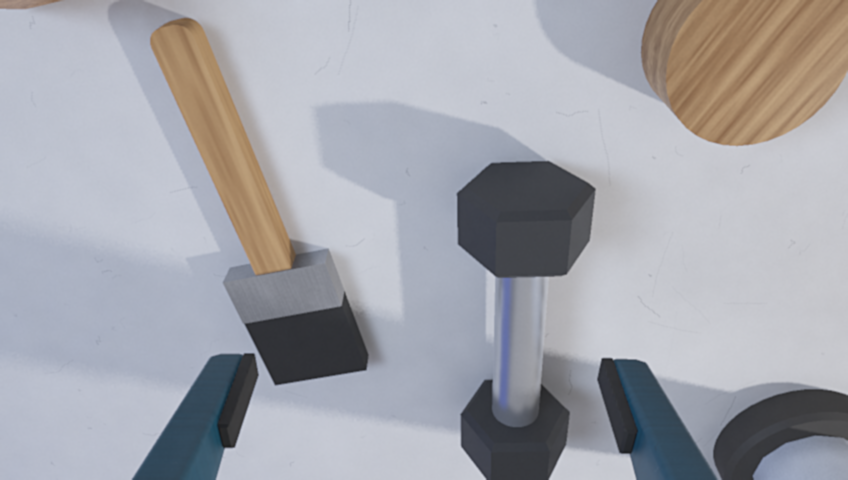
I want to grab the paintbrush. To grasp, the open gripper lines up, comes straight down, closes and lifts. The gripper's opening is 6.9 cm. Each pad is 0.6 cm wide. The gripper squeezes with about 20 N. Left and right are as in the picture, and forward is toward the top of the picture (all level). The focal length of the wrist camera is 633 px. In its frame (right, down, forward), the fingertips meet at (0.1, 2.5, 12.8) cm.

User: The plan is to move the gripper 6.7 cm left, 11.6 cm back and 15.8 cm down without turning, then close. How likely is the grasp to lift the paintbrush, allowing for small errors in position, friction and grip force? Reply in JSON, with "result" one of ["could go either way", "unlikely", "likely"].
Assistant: {"result": "likely"}

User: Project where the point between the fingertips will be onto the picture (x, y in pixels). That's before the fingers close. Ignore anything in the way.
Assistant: (298, 315)

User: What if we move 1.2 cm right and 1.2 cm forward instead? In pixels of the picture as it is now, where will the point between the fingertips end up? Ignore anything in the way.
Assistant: (488, 318)

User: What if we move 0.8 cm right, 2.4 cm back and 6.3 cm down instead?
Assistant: (454, 281)
